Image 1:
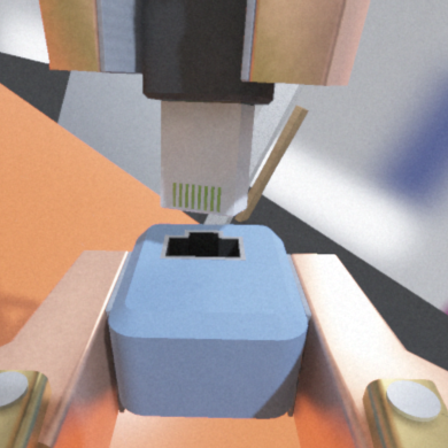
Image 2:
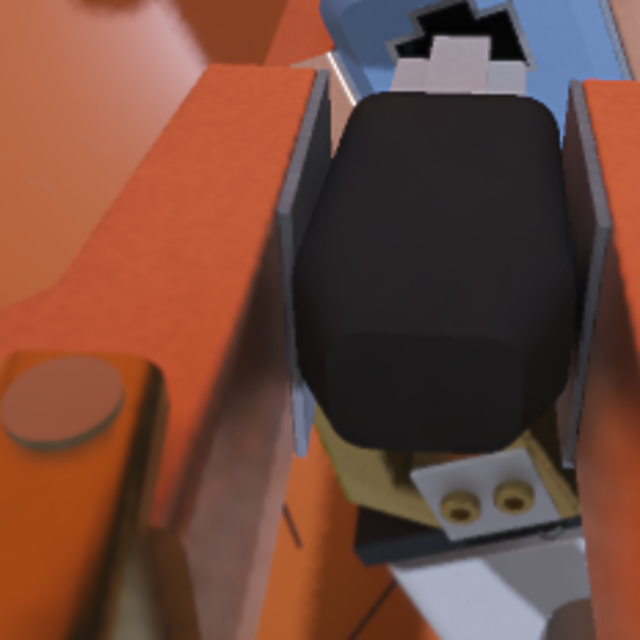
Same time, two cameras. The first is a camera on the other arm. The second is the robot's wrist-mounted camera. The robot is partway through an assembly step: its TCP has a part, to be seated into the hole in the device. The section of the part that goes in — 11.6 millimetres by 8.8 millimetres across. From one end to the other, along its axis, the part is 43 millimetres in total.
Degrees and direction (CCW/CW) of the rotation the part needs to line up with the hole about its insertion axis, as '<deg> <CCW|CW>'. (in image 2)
21.0 CCW
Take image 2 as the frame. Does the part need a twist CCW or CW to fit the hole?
It needs a 21.0° twist CCW.
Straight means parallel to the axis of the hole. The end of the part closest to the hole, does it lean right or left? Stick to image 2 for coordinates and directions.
It leans right.
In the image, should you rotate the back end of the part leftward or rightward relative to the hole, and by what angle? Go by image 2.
Rightward, 2.2°
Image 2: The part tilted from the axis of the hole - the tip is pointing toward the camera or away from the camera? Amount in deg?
10.5° away
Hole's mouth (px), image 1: (203, 247)
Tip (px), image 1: (204, 208)
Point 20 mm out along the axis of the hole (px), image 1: (204, 116)
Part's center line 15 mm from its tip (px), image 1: (208, 101)
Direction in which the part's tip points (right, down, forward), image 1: [-0.04, 0.92, 0.38]
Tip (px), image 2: (461, 92)
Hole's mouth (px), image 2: (461, 55)
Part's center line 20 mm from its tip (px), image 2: (449, 194)
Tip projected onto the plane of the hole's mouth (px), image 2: (462, 55)
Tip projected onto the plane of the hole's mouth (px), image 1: (203, 247)
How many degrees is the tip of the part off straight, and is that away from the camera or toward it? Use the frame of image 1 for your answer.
10.6°, toward the camera
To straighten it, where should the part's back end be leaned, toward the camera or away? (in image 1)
It should be leaned toward the camera.
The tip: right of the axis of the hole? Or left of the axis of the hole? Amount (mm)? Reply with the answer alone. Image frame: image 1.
0.0 mm
